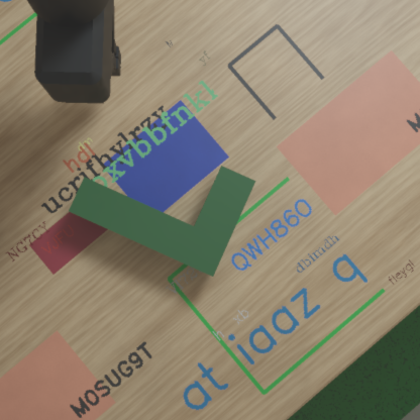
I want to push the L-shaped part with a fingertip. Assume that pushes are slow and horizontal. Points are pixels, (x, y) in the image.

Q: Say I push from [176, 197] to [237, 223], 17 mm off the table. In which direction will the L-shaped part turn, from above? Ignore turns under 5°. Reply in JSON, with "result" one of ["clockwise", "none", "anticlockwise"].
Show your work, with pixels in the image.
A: In the image, it goes mostly right.
The center of mass is at [171, 220].
The push's line passes above the center of mass.
Pushing right, above the center of mass, turns it clockwise.
Answer: {"result": "clockwise"}
